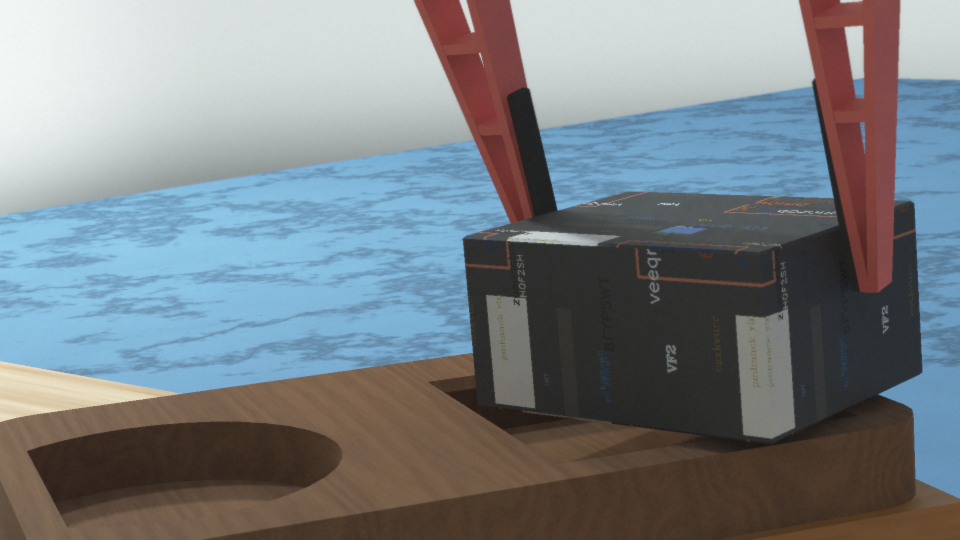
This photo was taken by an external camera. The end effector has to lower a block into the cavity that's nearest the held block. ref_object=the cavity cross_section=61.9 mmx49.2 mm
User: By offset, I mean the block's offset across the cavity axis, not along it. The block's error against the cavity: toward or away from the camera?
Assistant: Toward
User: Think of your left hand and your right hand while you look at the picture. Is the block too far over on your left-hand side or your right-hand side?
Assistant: It's too far over on the right-hand side.
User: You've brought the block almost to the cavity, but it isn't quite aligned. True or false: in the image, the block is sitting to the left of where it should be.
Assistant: False
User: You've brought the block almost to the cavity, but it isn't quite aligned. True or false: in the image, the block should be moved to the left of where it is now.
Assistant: True
